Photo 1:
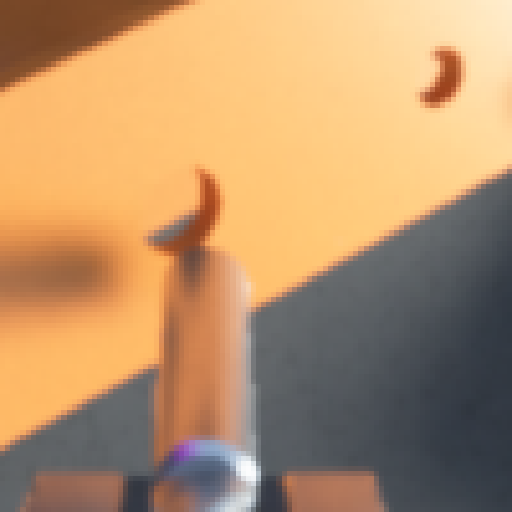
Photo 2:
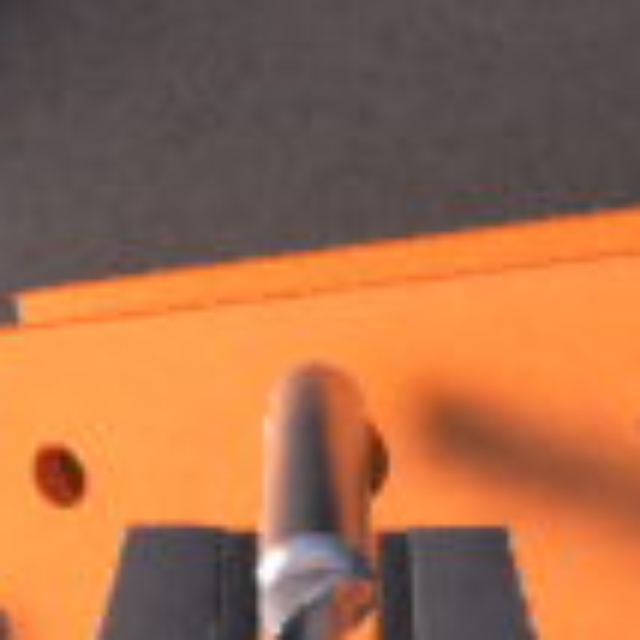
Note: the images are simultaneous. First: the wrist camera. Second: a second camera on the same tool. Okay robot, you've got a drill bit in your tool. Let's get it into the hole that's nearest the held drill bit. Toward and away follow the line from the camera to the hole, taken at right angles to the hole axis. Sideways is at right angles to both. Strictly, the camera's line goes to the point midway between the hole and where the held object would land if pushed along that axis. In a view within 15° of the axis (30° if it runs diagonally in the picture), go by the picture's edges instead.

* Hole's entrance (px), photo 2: (342, 455)
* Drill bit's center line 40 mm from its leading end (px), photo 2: (316, 590)
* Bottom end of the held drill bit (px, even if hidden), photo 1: (204, 281)
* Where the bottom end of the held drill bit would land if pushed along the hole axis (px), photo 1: (181, 266)
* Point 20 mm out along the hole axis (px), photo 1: (296, 282)
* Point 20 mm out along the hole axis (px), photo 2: (214, 525)
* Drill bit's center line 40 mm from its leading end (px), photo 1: (204, 488)

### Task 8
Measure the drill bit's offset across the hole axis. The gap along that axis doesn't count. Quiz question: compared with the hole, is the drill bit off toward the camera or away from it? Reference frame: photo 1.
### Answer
Away from it

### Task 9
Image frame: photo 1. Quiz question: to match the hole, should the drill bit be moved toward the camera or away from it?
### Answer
Toward it

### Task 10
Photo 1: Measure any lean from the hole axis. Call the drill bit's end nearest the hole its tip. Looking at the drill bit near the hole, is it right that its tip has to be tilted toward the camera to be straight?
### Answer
Yes

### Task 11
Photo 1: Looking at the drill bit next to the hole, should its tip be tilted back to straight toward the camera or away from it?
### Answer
Its tip should be tilted back toward the camera.
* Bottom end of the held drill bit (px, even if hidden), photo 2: (317, 405)
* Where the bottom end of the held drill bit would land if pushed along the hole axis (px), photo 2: (344, 392)
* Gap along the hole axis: 4.4 mm

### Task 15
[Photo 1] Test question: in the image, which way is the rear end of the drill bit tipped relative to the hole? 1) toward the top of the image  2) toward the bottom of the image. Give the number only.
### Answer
2

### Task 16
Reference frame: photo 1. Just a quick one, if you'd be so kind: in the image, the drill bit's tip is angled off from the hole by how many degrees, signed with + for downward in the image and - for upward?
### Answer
-19.4°
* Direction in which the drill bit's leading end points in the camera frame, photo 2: [0.00, -0.35, 0.94]
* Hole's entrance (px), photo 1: (181, 211)

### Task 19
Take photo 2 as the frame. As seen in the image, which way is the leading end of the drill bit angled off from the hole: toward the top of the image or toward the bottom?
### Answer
top

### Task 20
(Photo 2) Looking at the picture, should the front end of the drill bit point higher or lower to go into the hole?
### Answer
lower

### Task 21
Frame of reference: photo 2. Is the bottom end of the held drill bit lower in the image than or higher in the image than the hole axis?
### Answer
Higher

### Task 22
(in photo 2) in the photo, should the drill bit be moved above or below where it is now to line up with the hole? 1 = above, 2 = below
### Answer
2
